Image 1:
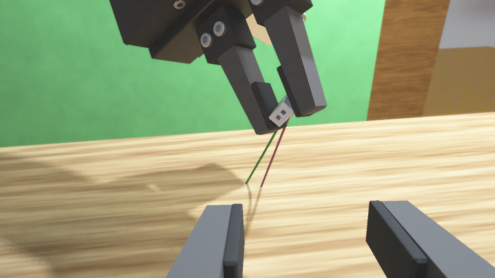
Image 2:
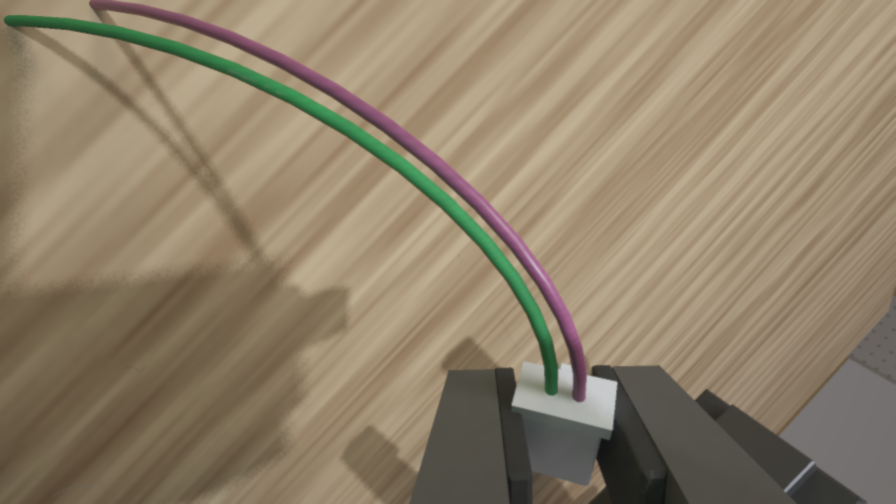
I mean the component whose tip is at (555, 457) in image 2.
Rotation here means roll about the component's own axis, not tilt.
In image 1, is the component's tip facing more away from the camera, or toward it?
Toward
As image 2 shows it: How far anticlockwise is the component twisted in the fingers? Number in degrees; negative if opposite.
-17.8
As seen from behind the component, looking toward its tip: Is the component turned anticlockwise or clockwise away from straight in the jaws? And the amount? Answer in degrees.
Clockwise, 17.8°
